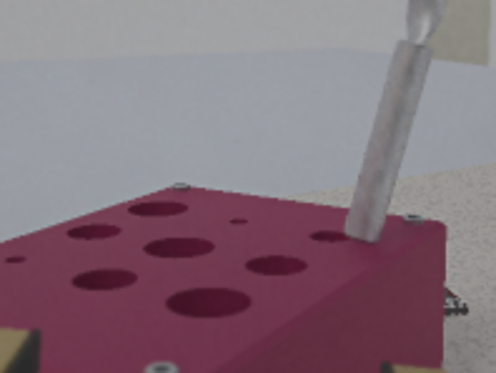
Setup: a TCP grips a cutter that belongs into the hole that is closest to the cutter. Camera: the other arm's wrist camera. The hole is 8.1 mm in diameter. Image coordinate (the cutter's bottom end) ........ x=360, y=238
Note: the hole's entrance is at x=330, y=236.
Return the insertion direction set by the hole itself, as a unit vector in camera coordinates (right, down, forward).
[0.01, 0.99, 0.17]
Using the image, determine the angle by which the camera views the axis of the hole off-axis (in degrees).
74°
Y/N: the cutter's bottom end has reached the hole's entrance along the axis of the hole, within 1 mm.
yes
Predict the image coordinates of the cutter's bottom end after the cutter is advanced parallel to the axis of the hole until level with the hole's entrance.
x=360, y=242
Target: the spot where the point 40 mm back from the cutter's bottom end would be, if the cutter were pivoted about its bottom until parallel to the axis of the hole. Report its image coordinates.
x=363, y=28
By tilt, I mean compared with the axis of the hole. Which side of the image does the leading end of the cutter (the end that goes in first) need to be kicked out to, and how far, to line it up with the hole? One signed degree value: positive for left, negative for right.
-15°
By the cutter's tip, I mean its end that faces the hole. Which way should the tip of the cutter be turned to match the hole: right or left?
Right
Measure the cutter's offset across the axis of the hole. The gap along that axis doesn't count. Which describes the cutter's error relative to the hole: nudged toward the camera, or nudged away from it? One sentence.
It's nudged toward the camera.
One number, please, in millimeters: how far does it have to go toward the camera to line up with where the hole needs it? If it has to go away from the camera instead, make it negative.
-4.0 mm
